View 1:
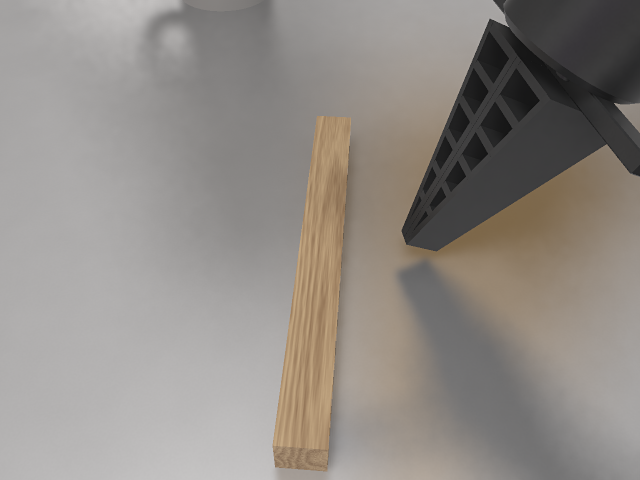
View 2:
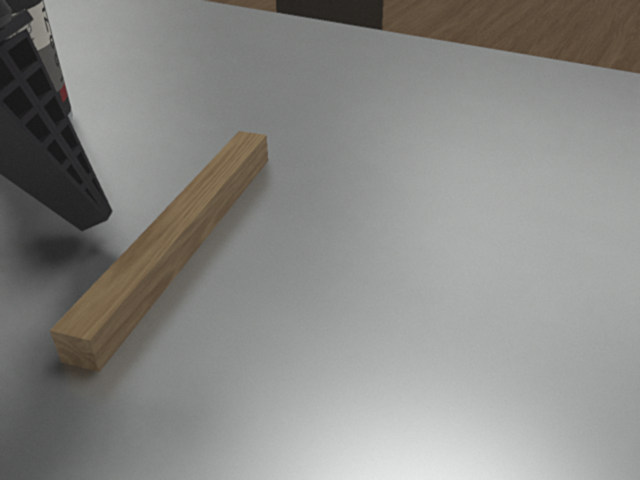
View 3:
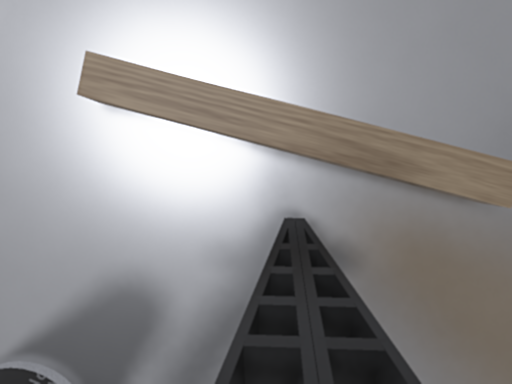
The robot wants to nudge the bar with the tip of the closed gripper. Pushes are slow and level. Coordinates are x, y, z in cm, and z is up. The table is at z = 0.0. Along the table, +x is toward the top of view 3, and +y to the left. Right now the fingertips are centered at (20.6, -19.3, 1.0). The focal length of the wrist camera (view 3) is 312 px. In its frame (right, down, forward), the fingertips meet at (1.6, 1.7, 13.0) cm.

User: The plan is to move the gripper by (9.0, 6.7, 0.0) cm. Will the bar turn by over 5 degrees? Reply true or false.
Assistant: true

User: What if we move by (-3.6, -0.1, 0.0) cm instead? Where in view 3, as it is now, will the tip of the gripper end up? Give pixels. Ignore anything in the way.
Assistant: (294, 316)
